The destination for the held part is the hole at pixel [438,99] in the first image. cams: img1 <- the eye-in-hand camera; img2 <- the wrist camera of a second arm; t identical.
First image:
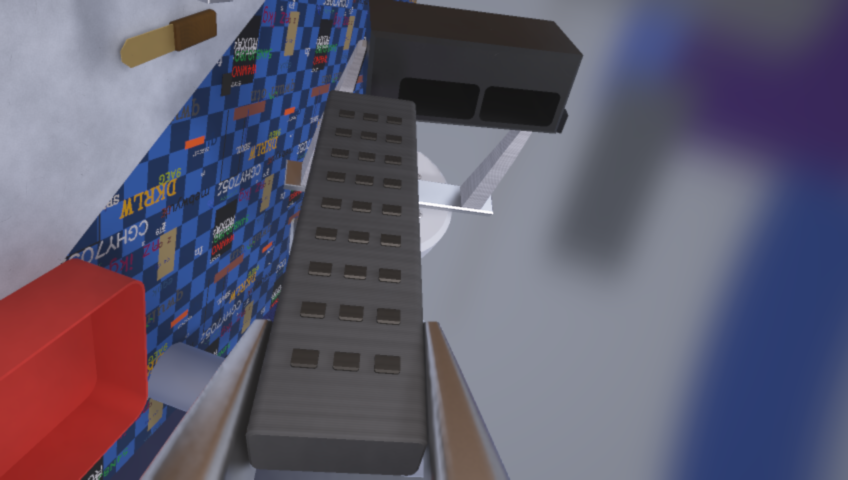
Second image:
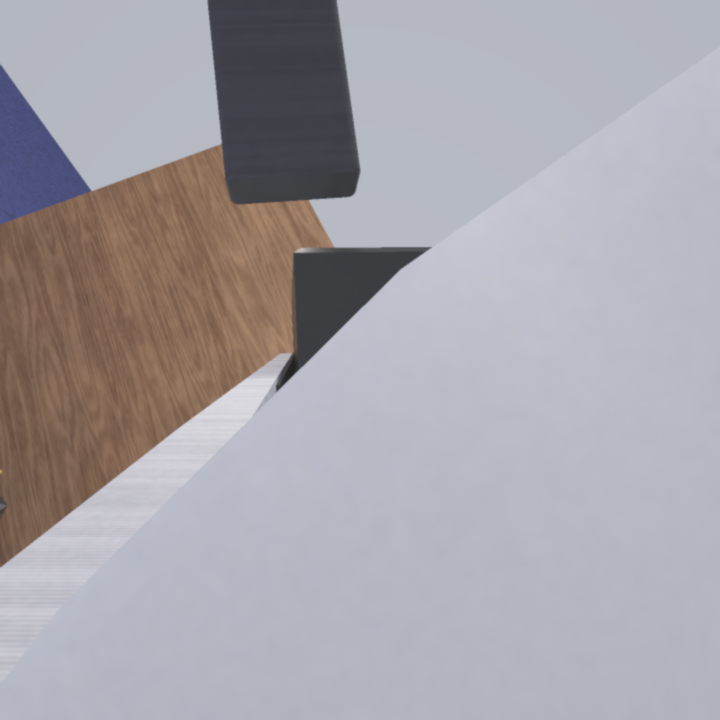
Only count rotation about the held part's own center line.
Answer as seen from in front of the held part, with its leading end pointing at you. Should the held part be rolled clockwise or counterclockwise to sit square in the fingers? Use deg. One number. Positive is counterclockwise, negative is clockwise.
-6
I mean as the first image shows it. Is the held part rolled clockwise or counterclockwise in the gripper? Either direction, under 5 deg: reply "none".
clockwise
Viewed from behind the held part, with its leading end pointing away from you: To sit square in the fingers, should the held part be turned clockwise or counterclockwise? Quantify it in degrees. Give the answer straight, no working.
counterclockwise, 6 deg
